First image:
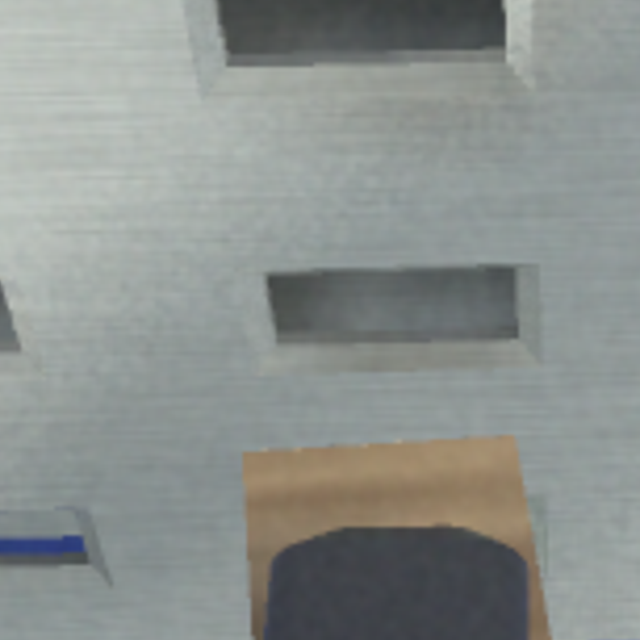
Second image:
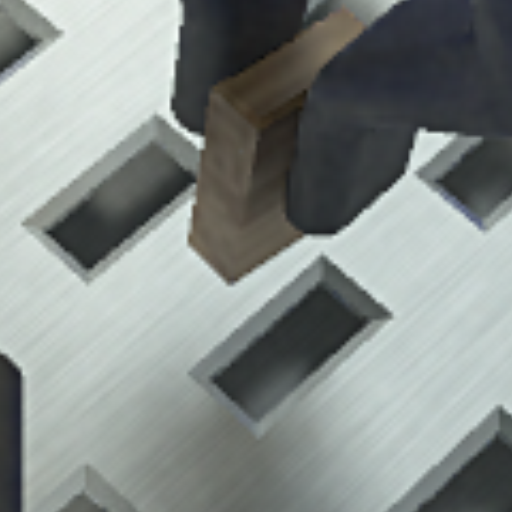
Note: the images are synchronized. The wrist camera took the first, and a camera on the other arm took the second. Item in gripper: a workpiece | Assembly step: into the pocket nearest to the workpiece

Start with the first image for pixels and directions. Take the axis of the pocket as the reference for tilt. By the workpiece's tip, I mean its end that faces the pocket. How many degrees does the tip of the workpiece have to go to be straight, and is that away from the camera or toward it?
3.4°, toward the camera
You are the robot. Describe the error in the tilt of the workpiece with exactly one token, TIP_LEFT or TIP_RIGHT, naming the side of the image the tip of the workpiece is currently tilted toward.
TIP_LEFT
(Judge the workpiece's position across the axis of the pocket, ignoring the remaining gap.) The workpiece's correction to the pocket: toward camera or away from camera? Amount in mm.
Away from camera, 5 mm.
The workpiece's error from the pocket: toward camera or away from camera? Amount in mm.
Toward camera, 5 mm.
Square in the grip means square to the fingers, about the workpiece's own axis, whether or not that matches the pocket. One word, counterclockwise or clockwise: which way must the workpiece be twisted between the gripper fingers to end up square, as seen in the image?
counterclockwise
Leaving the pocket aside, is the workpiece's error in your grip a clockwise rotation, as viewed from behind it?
Yes
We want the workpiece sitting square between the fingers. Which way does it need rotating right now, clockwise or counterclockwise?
It needs rotating counterclockwise, by 5.1°.
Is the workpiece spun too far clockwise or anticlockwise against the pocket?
clockwise
